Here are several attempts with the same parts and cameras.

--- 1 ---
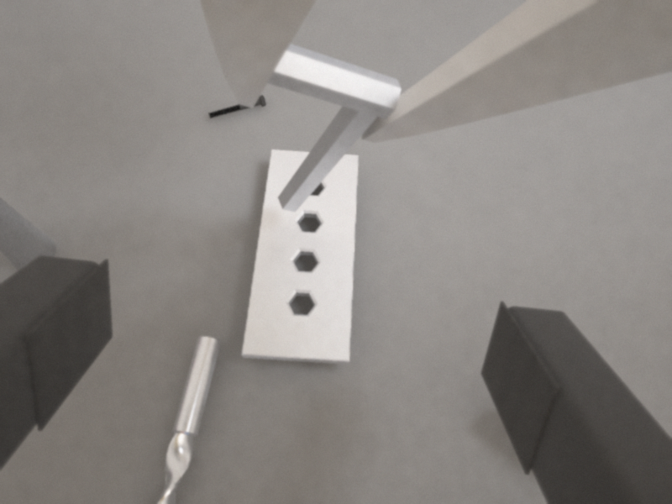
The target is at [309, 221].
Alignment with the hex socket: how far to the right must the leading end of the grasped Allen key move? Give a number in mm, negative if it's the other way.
6.9
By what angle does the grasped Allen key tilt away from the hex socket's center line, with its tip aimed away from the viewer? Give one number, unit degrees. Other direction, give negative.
13
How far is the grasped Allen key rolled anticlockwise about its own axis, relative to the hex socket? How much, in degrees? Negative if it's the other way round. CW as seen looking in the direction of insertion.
0

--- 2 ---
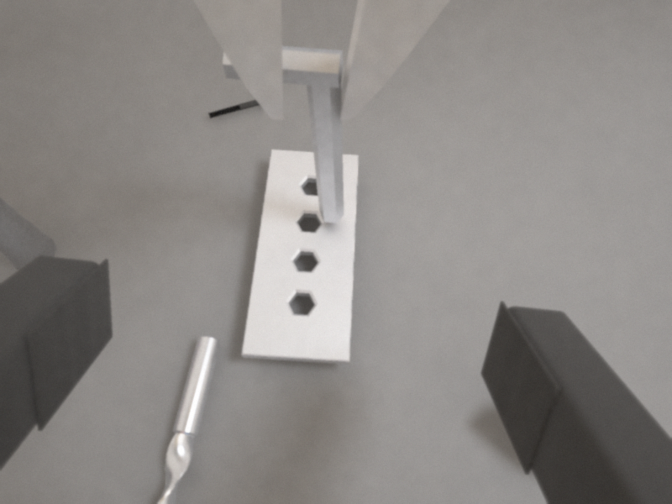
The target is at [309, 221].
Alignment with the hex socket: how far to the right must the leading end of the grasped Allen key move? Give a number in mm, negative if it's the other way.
-8.8
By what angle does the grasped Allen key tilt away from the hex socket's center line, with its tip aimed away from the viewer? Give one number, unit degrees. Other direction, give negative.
0
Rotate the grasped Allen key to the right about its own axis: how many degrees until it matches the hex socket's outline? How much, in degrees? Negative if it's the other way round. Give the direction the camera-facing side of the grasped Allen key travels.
5

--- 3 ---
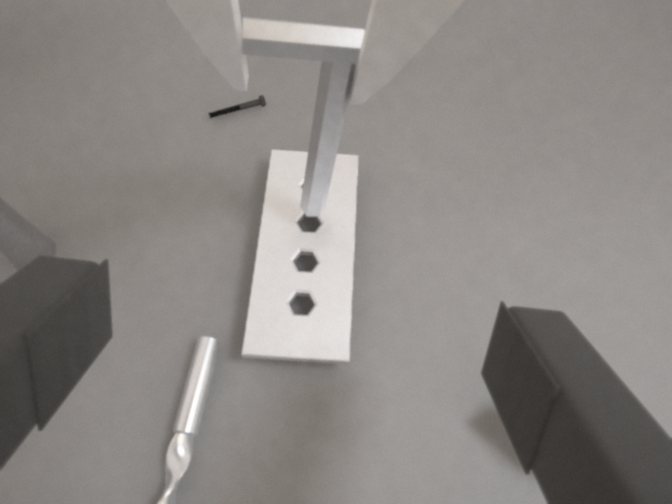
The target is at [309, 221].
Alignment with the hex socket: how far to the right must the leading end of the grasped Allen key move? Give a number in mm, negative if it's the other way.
-1.3
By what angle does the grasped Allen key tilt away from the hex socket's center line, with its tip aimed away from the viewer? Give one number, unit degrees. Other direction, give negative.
-3
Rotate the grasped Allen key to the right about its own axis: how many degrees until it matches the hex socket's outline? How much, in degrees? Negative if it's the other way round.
-7

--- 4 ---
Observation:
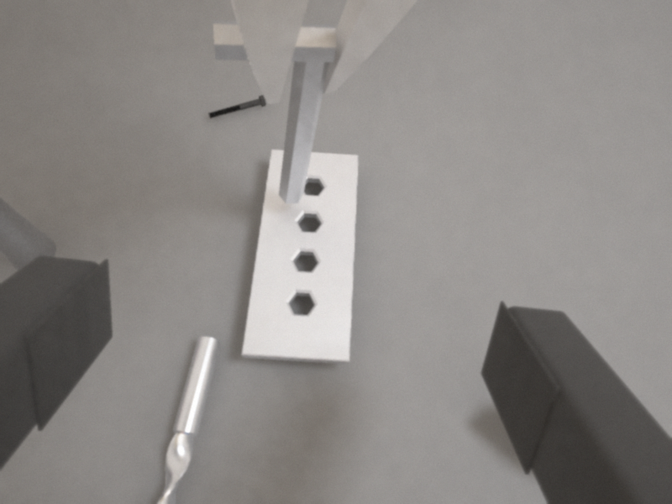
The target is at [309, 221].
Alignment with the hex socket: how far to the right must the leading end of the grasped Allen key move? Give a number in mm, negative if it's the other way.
6.6
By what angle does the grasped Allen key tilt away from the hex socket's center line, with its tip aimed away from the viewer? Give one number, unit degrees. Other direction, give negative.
1
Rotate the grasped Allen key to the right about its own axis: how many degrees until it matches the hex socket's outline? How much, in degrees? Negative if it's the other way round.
-12

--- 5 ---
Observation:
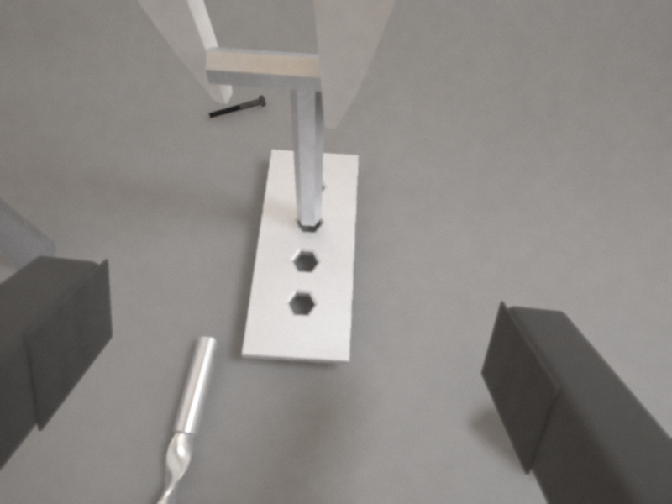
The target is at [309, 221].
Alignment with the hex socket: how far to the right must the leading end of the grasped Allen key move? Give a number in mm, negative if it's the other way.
0.0
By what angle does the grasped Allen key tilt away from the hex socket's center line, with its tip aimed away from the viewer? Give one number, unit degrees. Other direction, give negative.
0
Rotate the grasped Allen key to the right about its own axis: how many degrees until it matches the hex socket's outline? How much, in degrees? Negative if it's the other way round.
0

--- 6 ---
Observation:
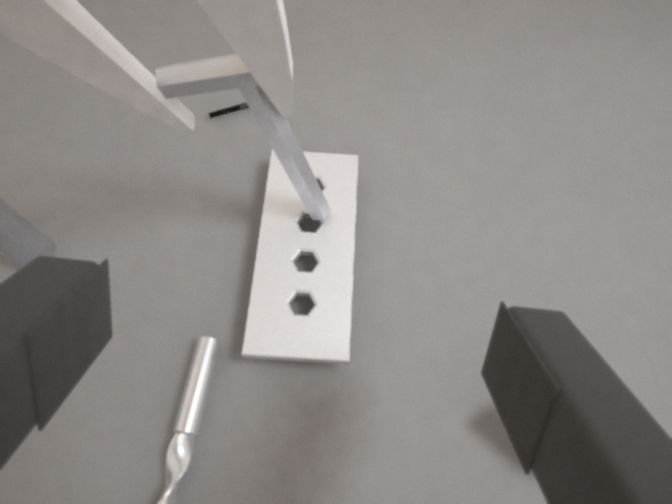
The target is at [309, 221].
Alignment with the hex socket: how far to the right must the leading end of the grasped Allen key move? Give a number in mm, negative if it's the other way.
-4.2
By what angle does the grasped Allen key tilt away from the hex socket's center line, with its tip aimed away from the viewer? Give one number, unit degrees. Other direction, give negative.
-2
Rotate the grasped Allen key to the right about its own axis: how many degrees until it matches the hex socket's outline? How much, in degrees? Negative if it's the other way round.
2

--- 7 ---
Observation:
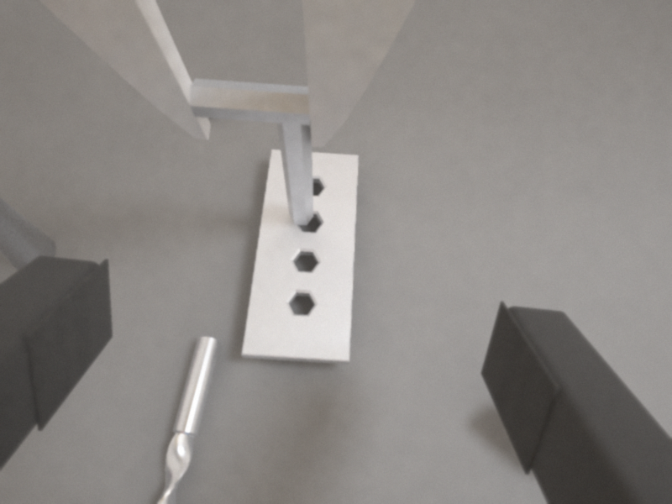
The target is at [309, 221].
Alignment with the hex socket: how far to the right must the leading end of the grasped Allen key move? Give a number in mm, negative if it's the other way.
3.0
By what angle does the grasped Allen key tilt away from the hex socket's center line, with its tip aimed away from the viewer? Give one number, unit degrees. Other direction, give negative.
8
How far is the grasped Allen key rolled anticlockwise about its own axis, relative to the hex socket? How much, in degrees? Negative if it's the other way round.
0
